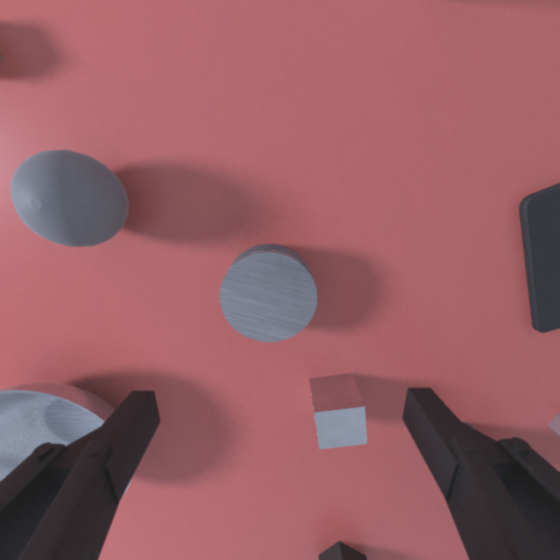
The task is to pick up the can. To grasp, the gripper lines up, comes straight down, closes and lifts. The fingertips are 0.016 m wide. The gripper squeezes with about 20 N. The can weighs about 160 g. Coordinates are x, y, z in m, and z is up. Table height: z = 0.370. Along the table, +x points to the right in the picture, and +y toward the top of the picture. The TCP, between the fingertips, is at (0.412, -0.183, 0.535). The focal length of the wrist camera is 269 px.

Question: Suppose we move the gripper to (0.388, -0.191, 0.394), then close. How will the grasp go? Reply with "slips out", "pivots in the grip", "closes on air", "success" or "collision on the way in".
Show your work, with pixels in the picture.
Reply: Open fingertips: (198, 293) and (307, 292)
Their height above the table: 0.024 m
Way in: a finger hits the can at (317, 296).
Answer: collision on the way in

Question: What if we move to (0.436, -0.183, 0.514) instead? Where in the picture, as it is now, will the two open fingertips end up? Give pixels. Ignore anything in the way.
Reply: (226, 372) and (435, 370)

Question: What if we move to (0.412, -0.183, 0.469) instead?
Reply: (202, 325) and (358, 323)
